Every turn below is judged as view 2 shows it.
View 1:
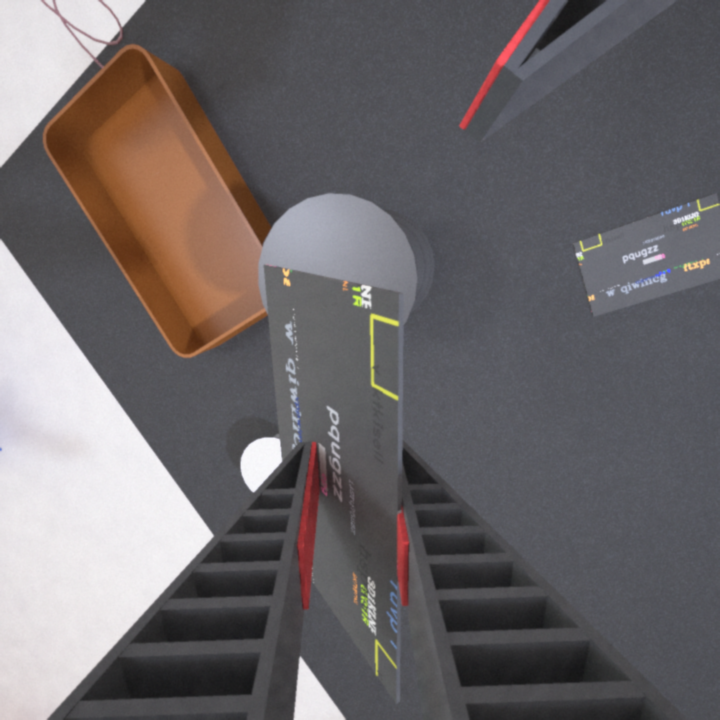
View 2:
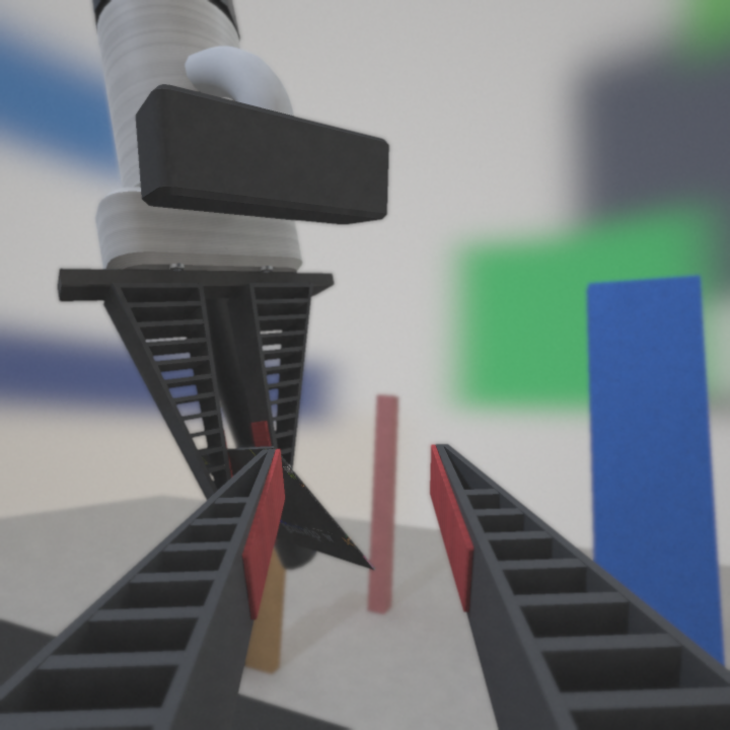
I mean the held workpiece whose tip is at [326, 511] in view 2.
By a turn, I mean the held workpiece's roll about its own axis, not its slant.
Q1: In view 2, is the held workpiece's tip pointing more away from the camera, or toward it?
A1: Toward
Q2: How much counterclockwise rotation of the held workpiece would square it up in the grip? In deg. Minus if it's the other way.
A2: -31
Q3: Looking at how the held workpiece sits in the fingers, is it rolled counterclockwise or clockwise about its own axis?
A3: Counterclockwise
